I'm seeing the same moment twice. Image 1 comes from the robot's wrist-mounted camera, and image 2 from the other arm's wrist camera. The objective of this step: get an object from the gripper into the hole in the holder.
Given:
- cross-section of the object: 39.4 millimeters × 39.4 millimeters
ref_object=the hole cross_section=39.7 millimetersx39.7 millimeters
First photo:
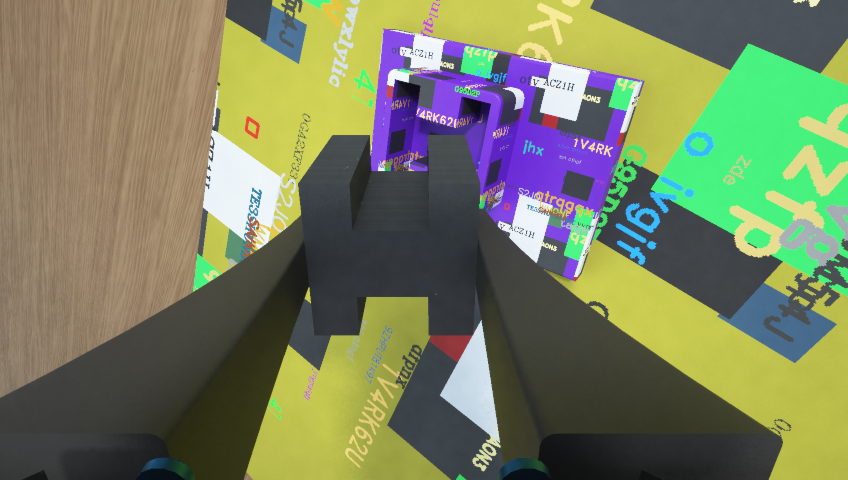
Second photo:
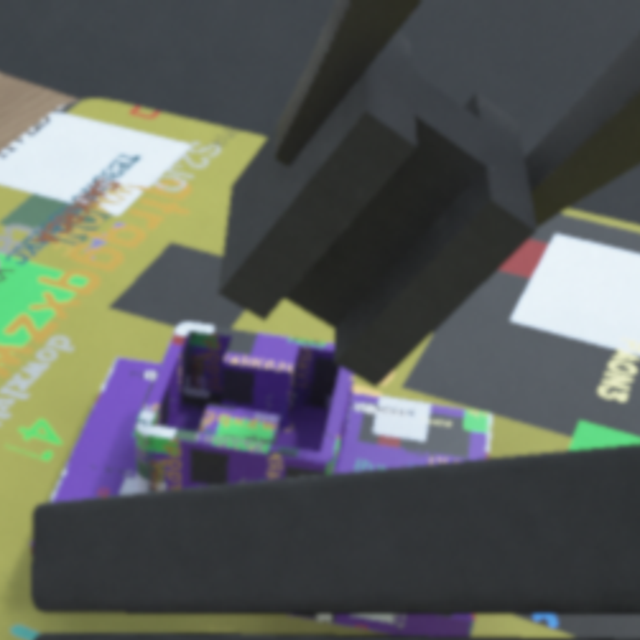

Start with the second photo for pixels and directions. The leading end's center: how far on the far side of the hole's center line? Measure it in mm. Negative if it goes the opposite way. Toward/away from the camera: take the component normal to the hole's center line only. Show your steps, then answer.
The second photo: leading end at (302, 284), hole at (251, 387)
The first photo: leading end at (400, 197), hole at (432, 145)
Let g be the gap along the axis, d the offset away from the second photo's camera, and s the offset to the right in the second photo
s ≈ 9.5 mm
In the second photo it looks 22.1 mm out along the axis: 0.8 g + 0.6 d - 0.01 s = 22.1
In the first photo it looks 12.4 mm across the axis (down is positive): -0.92 d + 0.39 s = 12.4
Solving: g = 34.8 mm, d = -9.5 mm
Answer: -9.5
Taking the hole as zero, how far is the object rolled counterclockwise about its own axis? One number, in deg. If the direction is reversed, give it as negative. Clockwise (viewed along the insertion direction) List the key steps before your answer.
Across its leading end, its midline runs from (224, 236) to (375, 329)
Matched to the hole, that would run from (226, 229) to (374, 337)
So it's rolled about 9° counterclockwise
Answer: 9
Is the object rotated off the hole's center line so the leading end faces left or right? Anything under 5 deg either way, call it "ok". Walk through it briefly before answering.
Leading end at (302, 284)
30 mm back along its center line: (395, 178)
If it were straight, that would be at (315, 148)
The difference has a component of 82.3 px right
At about 5.2 px/mm, that's 82.3 / 5.2 = 15.8 mm
Its back end leans asin(15.8 / 30) = 32° that way, so its leading end points left
Answer: left
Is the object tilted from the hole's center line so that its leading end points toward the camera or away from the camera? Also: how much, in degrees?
away, 3 deg
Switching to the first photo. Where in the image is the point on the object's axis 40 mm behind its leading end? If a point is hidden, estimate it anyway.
(393, 254)
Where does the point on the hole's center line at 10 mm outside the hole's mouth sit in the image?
(417, 150)
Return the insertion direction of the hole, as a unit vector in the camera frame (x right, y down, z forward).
[0.53, -0.31, 0.79]
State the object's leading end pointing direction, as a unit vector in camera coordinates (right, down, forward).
[0.00, -0.42, 0.91]
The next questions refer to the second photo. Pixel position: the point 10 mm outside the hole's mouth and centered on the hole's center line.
(253, 352)
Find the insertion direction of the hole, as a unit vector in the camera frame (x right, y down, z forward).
[-0.02, 0.68, 0.74]
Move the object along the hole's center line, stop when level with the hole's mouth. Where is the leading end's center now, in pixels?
(289, 414)
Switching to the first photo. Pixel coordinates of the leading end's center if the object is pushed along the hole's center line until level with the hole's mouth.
(453, 174)
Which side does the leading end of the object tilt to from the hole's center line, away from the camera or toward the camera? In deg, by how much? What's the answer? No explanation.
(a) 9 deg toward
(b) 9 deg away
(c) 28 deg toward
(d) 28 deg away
d
